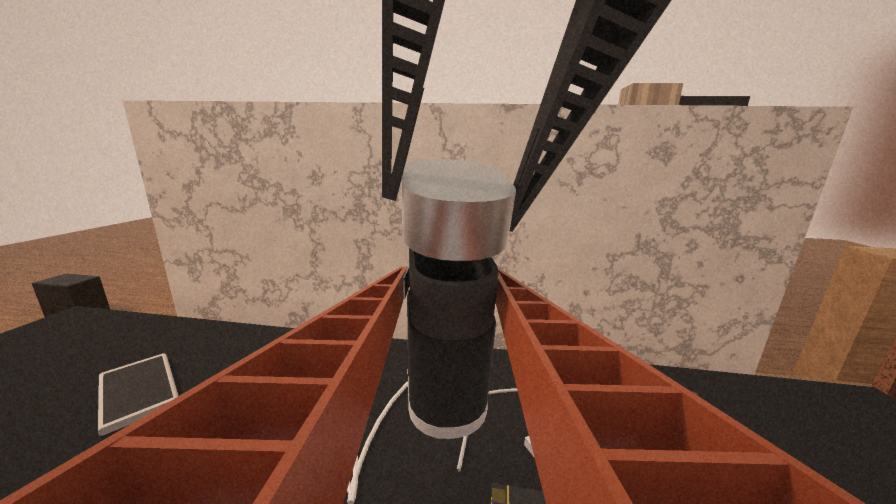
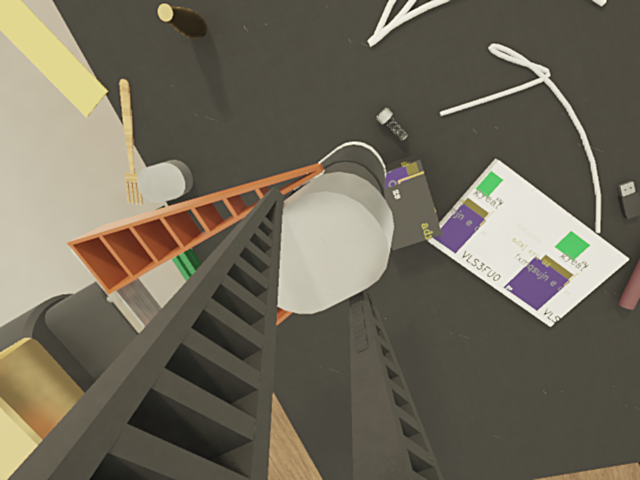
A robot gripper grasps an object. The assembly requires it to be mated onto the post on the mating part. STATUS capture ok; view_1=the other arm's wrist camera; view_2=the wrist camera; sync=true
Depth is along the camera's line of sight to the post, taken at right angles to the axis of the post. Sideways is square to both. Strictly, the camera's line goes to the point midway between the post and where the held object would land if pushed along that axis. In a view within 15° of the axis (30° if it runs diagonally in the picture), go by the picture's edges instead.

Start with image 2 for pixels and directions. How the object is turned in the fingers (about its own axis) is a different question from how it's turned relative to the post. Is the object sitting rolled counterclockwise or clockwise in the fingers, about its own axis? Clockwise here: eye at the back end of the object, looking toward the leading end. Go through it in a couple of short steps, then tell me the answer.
Across its leading end, its midline runs from (293, 194) to (354, 269)
Square in the fingers, that would run from (294, 193) to (353, 269)
So it's rolled about 2° counterclockwise
So: counterclockwise
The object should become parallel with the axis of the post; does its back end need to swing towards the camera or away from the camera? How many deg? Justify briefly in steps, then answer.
If it were straight, the object would be seen about 24° from end-on
It's seen about 30° from end-on
Its back end leans 30 - 24 = 6° away from the camera, so its leading end points towards the camera
So: towards, 6 degrees
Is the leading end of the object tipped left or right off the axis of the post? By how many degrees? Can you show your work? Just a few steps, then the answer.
Leading end at (324, 232)
20 mm back along its center line: (312, 256)
If it were straight, that would be at (316, 253)
The difference has a component of 2.7 px left
At about 2.69 px/mm, that's 2.7 / 2.69 = 1.0 mm
Its back end leans asin(1.0 / 20) = 3° that way, so its leading end points right
So: right, 3 degrees
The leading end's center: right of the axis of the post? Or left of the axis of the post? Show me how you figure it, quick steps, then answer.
Leading end at (324, 232), post at (325, 224)
Gap along the axis ≈ 12.9 mm
Pushed straight on, it lands at (329, 221)
Its miss has a component of 3.0 px right
Scale that way ≈ 2.2 px/mm
Offset = 3.0 / 2.2 = 1.4 mm
So: right
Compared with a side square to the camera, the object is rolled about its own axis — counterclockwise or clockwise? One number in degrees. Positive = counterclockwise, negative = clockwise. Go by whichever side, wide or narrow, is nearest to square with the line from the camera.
-26
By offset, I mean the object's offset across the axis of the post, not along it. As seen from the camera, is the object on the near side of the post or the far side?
near
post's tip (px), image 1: (450, 256)
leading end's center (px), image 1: (451, 226)
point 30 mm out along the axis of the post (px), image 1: (453, 187)
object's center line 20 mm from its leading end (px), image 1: (454, 180)
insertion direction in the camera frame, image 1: [-0.03, 0.93, 0.38]
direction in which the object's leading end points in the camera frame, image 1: [-0.06, 0.88, 0.48]
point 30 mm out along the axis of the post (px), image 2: (312, 252)
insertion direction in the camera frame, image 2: [0.17, -0.40, 0.90]
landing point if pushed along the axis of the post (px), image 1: (450, 254)
